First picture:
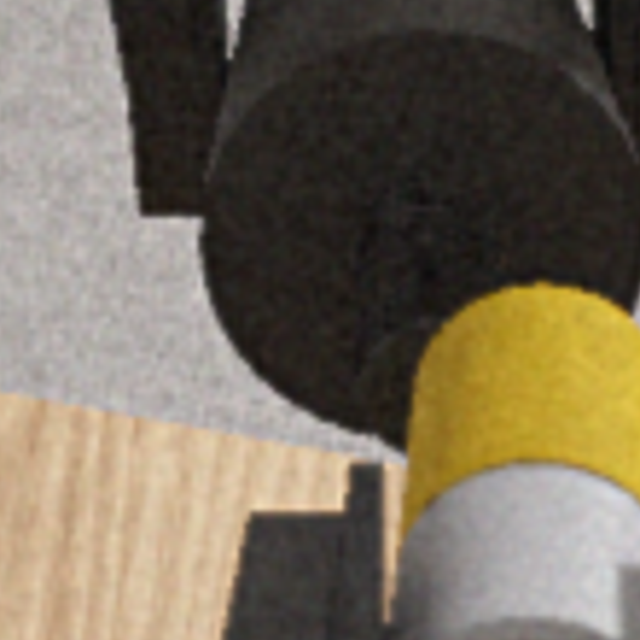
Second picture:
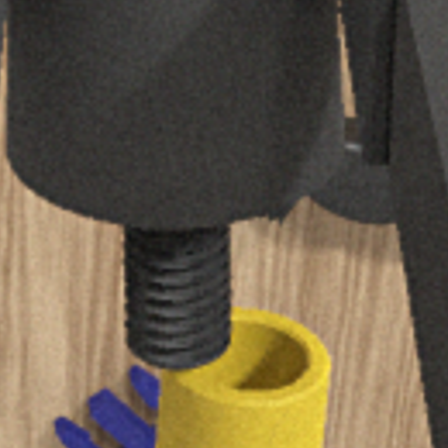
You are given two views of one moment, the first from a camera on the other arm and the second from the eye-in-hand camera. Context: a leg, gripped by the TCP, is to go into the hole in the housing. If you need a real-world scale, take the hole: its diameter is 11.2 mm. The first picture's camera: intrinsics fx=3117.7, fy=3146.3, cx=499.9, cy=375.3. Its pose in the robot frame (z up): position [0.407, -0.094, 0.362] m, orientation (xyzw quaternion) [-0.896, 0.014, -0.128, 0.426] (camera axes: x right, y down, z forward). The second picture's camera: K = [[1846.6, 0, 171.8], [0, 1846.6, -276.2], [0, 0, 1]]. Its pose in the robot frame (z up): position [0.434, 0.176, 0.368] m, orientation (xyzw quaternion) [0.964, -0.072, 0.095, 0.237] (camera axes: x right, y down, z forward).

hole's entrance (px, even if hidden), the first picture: [542, 400]
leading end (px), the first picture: [438, 394]
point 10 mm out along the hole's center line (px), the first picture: [544, 327]
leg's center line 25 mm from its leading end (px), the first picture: [423, 215]
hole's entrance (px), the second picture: [246, 352]
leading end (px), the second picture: [178, 339]
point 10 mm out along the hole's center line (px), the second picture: [255, 254]
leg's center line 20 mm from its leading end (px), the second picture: [175, 143]
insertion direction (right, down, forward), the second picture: [-0.07, 0.97, 0.25]
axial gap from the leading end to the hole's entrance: 0.8 mm
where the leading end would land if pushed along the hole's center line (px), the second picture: [178, 347]
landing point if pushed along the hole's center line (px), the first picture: [437, 401]
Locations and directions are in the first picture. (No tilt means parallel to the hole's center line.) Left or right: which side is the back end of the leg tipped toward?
Left
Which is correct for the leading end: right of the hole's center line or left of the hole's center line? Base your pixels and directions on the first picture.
left
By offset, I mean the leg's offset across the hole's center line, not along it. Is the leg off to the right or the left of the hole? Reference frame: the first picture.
It's off to the left.
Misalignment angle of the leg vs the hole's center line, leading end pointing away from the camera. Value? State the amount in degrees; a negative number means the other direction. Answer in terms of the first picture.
1
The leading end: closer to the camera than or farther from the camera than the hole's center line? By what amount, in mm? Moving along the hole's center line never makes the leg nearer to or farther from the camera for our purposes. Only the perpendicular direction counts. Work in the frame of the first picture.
0.5 mm farther
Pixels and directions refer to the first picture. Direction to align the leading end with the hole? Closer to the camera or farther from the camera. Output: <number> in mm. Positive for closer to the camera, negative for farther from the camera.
0.5
